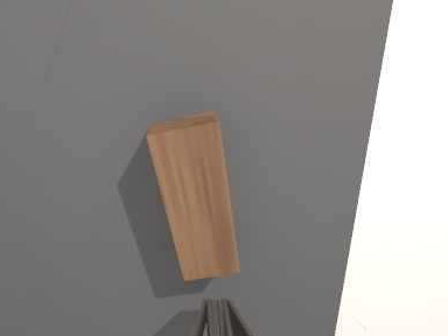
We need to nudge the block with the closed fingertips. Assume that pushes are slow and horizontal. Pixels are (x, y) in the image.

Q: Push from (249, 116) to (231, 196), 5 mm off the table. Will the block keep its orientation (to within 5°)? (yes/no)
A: yes
